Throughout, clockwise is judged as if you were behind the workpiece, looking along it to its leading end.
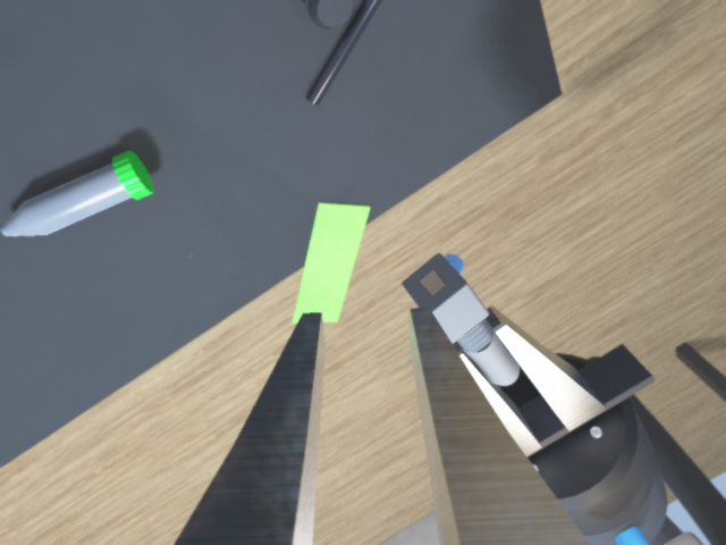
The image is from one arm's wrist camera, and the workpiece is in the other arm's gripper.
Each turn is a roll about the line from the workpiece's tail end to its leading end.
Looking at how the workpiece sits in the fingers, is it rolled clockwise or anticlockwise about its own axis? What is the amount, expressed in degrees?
Clockwise, 6 degrees
